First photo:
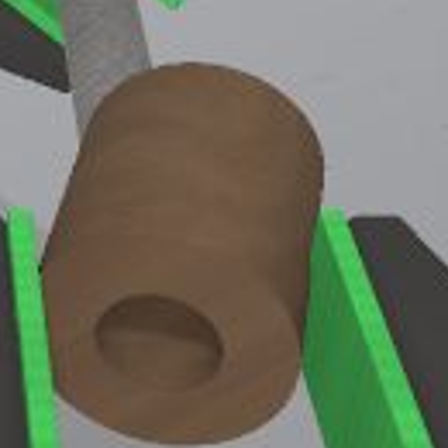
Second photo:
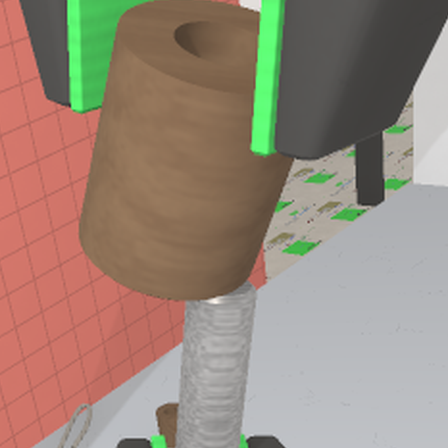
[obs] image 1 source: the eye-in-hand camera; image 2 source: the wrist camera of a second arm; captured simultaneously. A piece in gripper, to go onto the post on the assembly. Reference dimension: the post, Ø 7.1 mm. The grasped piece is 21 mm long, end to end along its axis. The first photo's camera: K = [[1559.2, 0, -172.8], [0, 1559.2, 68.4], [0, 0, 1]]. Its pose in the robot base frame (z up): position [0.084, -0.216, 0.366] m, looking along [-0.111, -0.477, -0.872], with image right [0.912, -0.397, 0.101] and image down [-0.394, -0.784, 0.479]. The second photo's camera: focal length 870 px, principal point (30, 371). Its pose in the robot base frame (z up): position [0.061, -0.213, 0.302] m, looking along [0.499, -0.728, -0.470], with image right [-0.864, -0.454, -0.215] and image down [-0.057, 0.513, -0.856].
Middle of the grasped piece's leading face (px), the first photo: (201, 161)
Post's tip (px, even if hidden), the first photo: (127, 163)
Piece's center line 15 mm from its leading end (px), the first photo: (172, 284)
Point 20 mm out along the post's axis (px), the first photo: (163, 349)
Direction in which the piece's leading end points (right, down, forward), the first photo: [0.32, -0.52, 0.79]
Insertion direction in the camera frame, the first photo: [0.03, -0.60, 0.80]
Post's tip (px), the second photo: (222, 284)
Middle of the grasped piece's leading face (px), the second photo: (165, 244)
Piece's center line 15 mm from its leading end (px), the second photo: (203, 110)
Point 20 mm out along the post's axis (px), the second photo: (240, 83)
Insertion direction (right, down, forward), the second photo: [0.02, 0.87, 0.49]
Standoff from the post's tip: 3.9 mm
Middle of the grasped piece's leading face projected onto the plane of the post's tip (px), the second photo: (163, 280)
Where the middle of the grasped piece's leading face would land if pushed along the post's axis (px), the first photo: (193, 128)
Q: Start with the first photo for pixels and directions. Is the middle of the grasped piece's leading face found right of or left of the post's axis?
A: Right
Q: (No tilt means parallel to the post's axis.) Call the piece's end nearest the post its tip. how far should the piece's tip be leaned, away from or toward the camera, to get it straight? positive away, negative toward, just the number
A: -8.5°
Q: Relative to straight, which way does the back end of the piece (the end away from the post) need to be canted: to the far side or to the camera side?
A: Far side
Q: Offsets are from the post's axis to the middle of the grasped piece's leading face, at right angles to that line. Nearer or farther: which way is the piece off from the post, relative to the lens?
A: Nearer
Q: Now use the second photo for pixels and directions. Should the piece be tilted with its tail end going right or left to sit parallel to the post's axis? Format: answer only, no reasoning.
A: Left
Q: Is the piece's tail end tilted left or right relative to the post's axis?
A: Right
